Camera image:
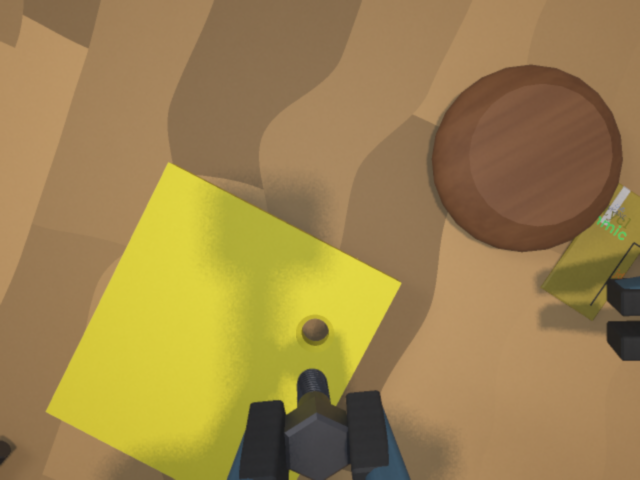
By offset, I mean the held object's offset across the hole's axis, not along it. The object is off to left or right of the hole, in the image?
Right
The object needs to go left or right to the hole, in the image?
Left
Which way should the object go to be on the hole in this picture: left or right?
left
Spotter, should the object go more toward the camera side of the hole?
Yes
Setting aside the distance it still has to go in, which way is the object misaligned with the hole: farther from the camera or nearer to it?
Farther
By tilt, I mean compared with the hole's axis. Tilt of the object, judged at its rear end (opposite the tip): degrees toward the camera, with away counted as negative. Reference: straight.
-2.7°
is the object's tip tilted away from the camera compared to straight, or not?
no
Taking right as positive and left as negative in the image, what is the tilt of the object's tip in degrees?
-5.0°
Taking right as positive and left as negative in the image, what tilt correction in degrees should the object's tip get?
5.0°
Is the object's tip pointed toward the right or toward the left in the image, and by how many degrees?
Toward the left, 5.0°
